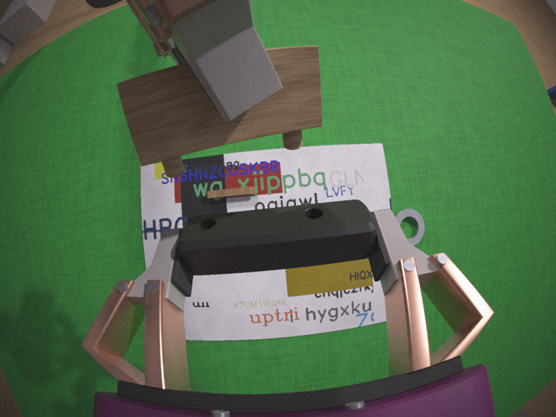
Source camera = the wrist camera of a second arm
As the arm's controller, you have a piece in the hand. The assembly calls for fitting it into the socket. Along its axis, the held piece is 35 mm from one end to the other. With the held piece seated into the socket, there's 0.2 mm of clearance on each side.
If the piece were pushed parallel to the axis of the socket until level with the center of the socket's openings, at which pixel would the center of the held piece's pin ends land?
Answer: (246, 218)
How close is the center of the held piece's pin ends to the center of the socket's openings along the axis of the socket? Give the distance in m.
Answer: 0.0247 m
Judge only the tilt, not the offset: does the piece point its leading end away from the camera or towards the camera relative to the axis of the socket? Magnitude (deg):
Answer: 3° away
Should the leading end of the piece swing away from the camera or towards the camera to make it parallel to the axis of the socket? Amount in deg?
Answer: 3° towards
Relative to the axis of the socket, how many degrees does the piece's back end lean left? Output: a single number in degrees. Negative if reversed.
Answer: 1
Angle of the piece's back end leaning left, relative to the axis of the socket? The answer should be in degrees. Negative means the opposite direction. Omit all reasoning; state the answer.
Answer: 1
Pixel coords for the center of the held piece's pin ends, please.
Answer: (234, 159)
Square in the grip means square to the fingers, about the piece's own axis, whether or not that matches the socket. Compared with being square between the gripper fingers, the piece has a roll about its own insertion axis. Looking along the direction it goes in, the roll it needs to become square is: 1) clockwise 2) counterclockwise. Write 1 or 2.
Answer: 2
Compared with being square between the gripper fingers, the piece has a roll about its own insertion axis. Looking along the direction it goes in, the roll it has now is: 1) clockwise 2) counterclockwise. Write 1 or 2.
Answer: 1
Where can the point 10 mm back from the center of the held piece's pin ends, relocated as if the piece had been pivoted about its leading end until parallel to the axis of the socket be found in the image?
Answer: (230, 131)
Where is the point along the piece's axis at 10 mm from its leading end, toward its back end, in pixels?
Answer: (229, 131)
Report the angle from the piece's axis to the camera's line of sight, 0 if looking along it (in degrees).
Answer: 67
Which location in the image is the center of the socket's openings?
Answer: (259, 218)
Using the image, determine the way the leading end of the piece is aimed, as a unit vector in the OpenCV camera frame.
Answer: [0.10, 0.81, 0.58]
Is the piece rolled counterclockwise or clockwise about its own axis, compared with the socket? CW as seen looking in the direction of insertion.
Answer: Counterclockwise
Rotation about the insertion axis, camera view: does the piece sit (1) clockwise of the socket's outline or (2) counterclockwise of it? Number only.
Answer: 2
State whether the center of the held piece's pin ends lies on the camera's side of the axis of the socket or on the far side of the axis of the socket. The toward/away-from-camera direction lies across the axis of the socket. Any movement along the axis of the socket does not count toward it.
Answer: Far side
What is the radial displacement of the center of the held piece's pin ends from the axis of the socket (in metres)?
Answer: 0.0053
